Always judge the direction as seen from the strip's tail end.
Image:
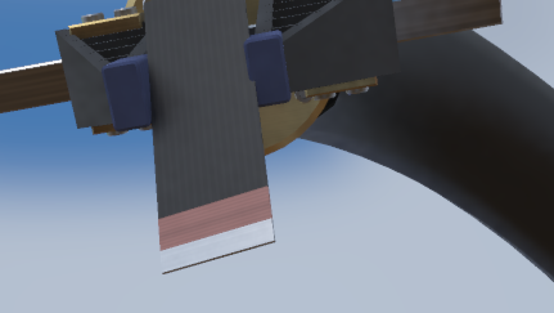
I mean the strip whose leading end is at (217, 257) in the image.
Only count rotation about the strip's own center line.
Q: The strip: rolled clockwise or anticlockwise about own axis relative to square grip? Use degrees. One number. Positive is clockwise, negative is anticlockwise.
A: 12.6
